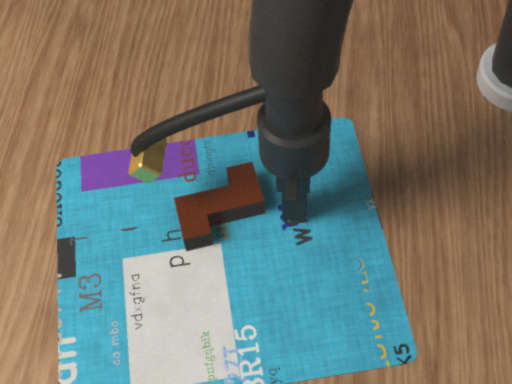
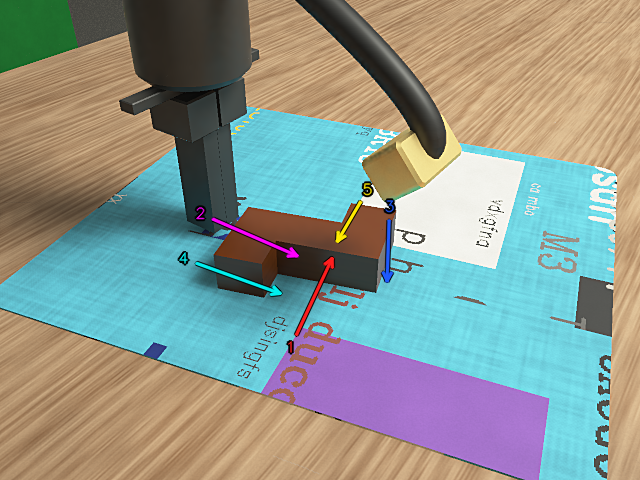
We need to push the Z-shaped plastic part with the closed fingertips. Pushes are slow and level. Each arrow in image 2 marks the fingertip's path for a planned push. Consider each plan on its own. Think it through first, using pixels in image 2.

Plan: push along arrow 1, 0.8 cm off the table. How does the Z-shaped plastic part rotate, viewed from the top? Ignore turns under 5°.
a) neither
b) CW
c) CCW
Center of mass: (309, 248)
Path: (296, 334) to (332, 258)
Looking along the push, its line passes 1.3 cm right of the center of mass.
Pushing on the right turns it counterclockwise.
Answer: c

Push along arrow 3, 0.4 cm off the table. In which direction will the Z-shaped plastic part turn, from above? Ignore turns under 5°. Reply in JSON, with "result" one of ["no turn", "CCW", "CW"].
Center of mass: (309, 248)
Path: (389, 220) to (387, 280)
Looking along the push, its line passes 4.4 cm left of the center of mass.
Pushing on the left turns it clockwise.
Answer: {"result": "CW"}
